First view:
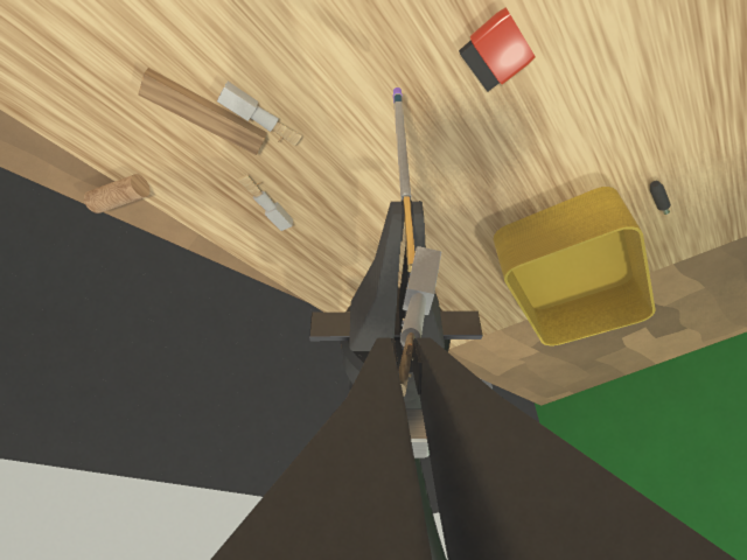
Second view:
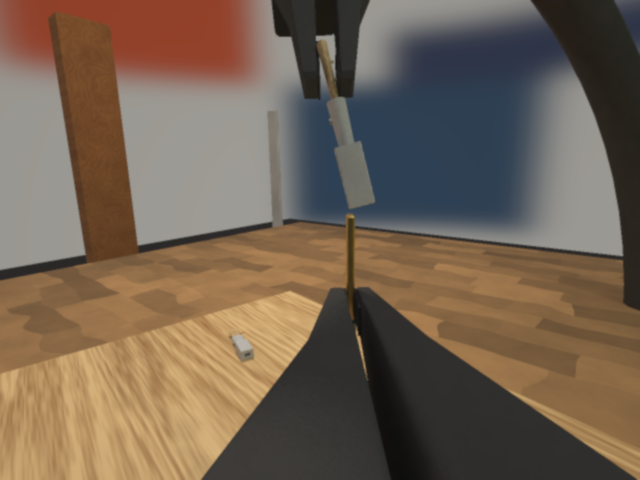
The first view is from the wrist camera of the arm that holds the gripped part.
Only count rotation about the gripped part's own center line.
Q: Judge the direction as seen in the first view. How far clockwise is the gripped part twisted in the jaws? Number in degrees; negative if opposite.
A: 4
